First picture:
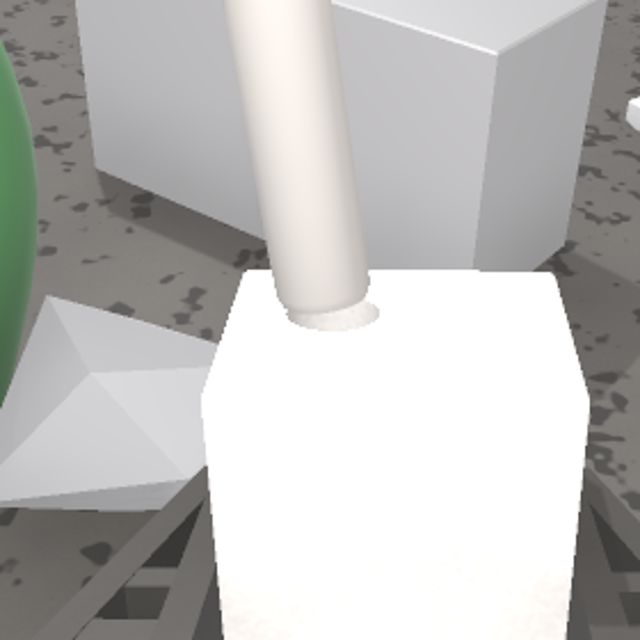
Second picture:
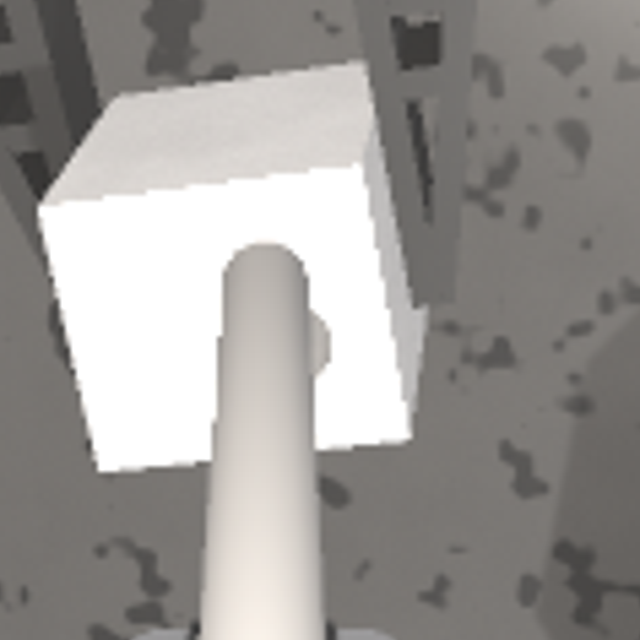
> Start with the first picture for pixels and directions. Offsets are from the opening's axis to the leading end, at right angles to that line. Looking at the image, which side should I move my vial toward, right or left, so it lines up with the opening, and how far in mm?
Right, 1 mm
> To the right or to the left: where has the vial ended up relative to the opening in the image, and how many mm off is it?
To the left, 1 mm
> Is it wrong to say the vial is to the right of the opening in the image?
Yes
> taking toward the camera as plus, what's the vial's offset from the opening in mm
+9 mm
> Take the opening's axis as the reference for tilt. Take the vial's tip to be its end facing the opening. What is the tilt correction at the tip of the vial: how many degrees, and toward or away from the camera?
2° away from the camera
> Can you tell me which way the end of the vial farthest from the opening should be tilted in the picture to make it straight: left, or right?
Right
